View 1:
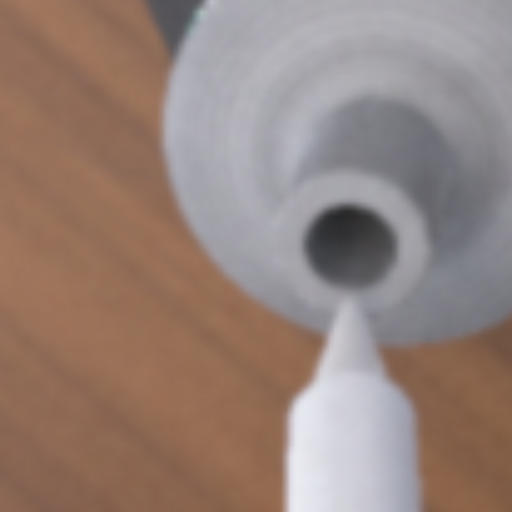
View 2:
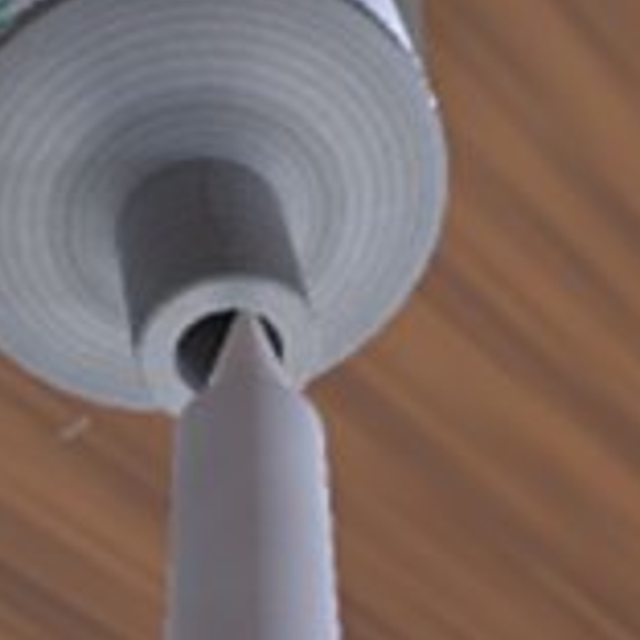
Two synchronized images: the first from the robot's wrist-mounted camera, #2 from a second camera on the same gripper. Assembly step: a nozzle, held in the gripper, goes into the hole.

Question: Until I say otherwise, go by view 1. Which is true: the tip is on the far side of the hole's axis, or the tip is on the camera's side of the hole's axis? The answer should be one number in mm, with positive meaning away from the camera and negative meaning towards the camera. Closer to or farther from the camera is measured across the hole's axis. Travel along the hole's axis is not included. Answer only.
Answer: 4
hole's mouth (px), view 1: [351, 247]
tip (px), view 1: [350, 307]
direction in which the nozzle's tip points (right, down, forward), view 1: [-0.05, -0.47, 0.88]
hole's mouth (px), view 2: [228, 354]
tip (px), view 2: [246, 318]
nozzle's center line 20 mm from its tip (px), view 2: [249, 462]
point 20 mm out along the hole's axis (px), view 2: [267, 525]
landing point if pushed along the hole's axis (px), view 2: [242, 302]
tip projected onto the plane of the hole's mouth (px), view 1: [353, 296]
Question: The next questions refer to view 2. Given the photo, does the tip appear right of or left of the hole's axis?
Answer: right
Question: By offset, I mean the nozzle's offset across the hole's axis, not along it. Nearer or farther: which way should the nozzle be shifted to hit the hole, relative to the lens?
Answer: Farther
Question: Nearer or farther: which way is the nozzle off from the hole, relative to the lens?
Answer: Nearer
